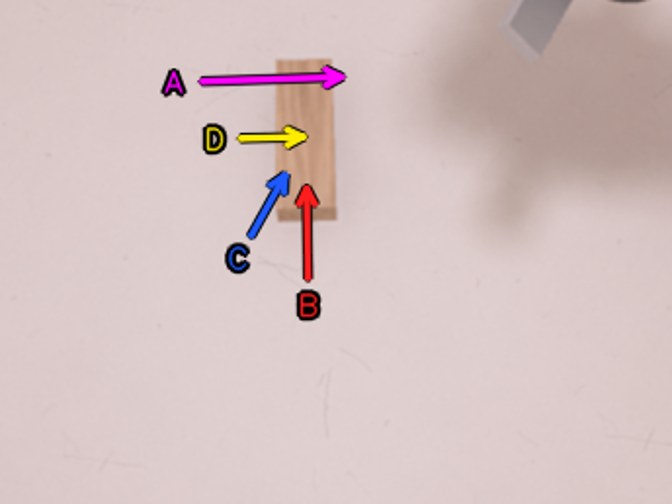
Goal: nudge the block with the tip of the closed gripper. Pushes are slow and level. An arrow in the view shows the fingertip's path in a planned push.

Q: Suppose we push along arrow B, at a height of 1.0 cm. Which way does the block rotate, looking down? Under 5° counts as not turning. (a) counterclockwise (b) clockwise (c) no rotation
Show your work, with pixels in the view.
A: The push goes from (307, 278) to (306, 188).
In the view, it goes mostly up.
The center of mass is at (305, 138).
The push's line passes through the center of mass.
Pushing up, through the center of mass, slides it with almost no turn.
Answer: c
